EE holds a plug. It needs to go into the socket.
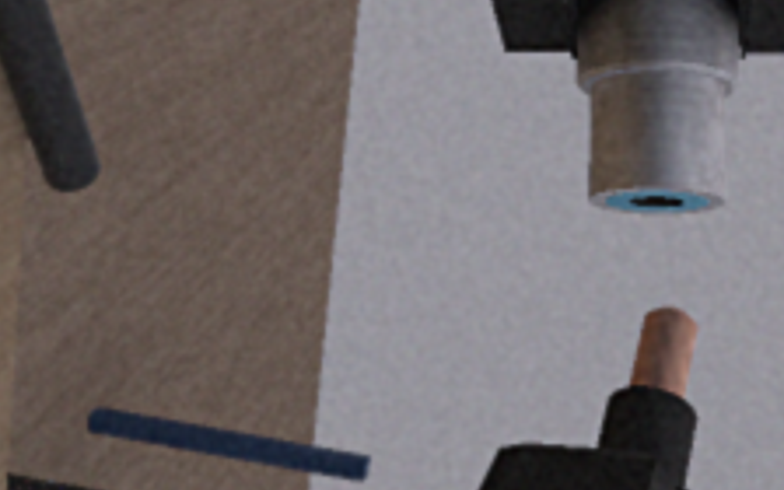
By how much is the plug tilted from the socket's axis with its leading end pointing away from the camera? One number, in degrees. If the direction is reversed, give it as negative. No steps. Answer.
27
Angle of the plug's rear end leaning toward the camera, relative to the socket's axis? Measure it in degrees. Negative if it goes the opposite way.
27
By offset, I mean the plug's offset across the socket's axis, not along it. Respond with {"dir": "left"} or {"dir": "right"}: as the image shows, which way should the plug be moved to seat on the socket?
{"dir": "left"}
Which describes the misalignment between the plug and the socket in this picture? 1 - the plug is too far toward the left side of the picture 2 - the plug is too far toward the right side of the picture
2
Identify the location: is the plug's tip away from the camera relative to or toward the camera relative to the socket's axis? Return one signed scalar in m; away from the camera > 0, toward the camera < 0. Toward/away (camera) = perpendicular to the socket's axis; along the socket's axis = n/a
-0.0005
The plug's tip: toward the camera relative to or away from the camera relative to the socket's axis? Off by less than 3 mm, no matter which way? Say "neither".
neither
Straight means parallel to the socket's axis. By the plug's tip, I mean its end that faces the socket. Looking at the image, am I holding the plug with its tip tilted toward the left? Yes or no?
No
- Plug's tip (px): [672, 317]
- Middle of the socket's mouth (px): [656, 201]
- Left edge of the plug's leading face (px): [653, 314]
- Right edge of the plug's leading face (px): [691, 320]
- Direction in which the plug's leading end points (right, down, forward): [0.20, -0.71, 0.67]
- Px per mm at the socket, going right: 9.8
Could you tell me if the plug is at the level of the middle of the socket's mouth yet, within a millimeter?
No
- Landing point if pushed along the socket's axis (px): [672, 200]
